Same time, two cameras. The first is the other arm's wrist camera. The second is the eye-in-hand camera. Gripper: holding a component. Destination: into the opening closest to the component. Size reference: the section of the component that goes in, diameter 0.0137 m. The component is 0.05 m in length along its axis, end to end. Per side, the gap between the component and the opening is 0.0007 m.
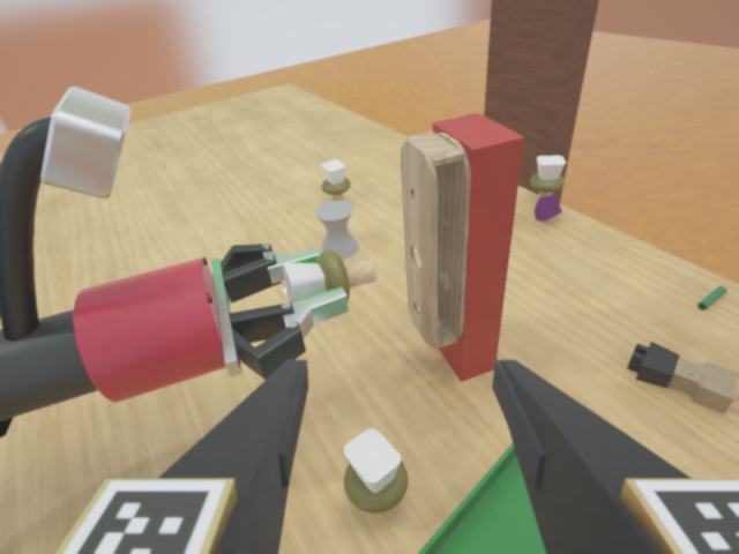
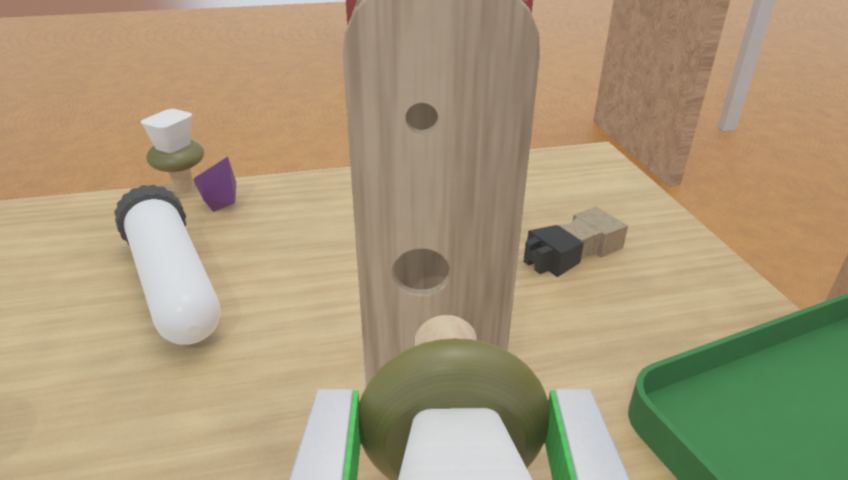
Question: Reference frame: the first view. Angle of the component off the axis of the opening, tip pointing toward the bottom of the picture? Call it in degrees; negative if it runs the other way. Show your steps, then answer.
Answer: Tip at (372, 270)
50 mm back along its center line: (289, 289)
If it were straight, that would be at (289, 295)
The difference has a component of 5.6 px toward the top of the picture
At about 1.78 px/mm, that's 5.6 / 1.78 = 3.1 mm
Its back end leans asin(3.1 / 50) = 4° that way, so its tip points toward the bottom of the picture
Answer: 4
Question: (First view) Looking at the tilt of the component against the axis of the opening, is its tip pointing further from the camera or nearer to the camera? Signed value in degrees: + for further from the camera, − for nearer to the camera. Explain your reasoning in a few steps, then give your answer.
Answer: If it were straight, the component would be seen about 77° from end-on
It's seen about 72° from end-on
Its back end leans 77 - 72 = 5° nearer to the camera, so its tip points further from the camera
Answer: 5
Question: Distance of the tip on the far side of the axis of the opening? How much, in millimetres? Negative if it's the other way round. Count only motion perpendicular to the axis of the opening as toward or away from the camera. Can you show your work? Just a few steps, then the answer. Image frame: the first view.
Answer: The first view: tip at (372, 270), opening at (415, 257)
The second view: tip at (445, 339), opening at (421, 272)
Let g be the gap along the axis, d the offset away from the first view's camera, and s the offset downward in the first view
s ≈ 0.2 mm
In the first view it looks 26.1 mm out along the axis: 0.95 g + 0.32 d = 26.1
In the second view it looks 5.2 mm across the axis (right is positive): -0.79 d + 0.61 s = 5.2
Solving: g = 29.6 mm, d = -6.4 mm
Answer: -6.4
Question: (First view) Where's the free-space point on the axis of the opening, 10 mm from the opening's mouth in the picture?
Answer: (400, 262)
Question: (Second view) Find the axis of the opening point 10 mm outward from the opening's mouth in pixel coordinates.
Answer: (421, 296)
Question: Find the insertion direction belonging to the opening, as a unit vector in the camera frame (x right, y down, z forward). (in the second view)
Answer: [0.00, -0.55, 0.83]
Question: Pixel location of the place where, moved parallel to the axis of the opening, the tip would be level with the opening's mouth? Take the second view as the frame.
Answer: (441, 261)
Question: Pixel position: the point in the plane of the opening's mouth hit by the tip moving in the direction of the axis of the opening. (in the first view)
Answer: (418, 257)
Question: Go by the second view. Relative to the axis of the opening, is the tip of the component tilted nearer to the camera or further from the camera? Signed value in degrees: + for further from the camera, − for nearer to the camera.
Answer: 6
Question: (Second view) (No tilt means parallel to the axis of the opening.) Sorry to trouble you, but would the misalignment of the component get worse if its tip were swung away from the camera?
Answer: Yes
